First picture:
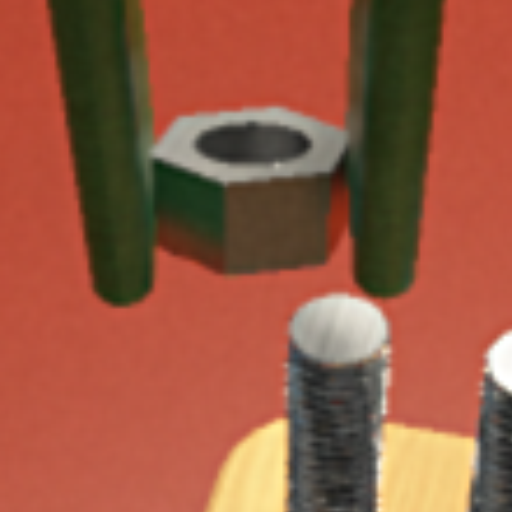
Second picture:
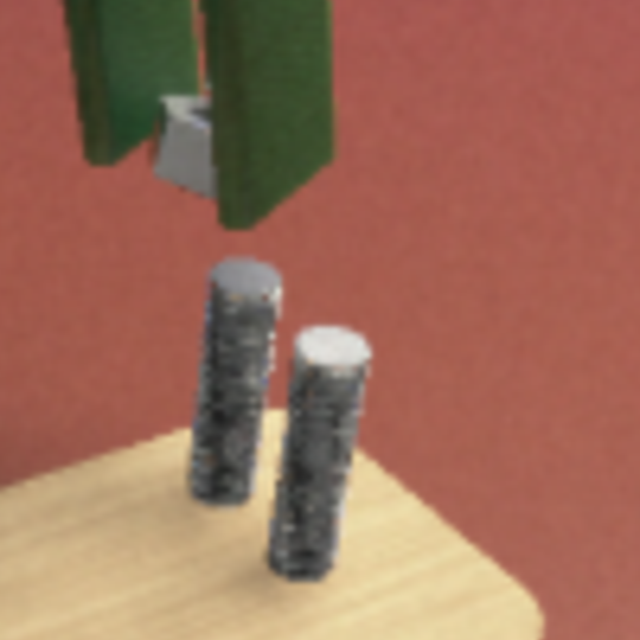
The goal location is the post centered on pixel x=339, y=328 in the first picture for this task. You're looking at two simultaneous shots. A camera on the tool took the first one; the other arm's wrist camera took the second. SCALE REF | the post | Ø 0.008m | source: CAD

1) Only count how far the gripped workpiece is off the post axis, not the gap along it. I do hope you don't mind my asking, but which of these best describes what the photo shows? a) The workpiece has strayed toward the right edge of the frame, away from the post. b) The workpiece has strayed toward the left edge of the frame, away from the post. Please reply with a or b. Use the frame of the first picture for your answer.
b

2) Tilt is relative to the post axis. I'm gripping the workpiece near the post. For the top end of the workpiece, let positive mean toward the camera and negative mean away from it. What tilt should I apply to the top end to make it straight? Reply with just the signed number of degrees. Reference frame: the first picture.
17

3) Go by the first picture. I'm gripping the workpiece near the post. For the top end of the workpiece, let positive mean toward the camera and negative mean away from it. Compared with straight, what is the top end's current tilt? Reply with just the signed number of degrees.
-17

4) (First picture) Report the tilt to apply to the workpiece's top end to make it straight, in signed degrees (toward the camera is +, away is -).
+17°
